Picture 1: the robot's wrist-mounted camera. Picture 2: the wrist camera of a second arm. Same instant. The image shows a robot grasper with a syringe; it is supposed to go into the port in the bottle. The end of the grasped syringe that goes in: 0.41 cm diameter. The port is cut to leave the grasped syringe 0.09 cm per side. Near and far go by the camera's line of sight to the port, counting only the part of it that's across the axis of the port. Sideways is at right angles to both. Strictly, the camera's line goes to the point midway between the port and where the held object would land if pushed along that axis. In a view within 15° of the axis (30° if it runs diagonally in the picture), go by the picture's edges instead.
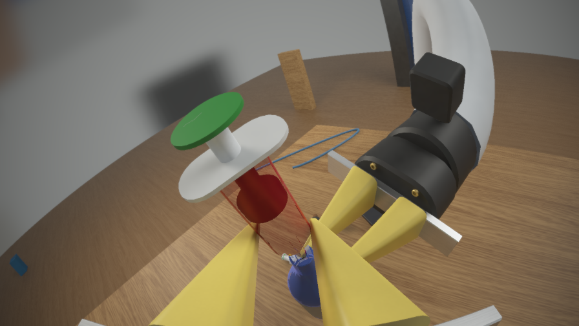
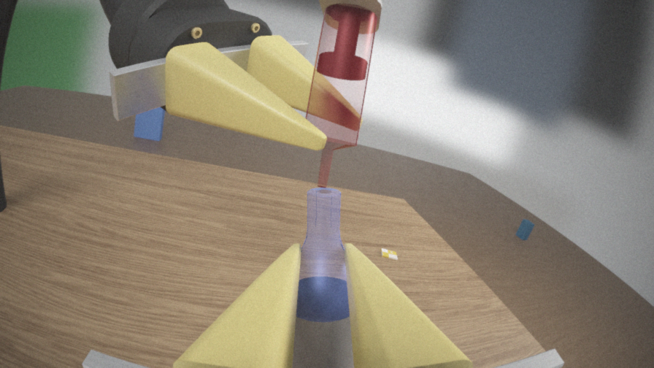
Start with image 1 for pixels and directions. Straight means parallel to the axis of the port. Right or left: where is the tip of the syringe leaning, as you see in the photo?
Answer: right
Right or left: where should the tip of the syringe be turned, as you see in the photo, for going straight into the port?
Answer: left
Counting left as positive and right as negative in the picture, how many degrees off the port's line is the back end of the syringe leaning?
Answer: 6°
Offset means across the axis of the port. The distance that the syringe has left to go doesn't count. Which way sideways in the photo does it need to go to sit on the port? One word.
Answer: left
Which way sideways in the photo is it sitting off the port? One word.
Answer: right
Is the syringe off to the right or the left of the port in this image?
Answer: The right
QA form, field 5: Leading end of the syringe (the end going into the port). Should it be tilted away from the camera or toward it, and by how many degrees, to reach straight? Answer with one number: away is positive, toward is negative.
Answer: 7°
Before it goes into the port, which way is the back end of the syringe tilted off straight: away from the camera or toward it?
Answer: The back end is tilted 7° away from the camera.
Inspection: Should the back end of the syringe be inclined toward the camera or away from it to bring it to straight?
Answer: The back end should be inclined 7° toward the camera.
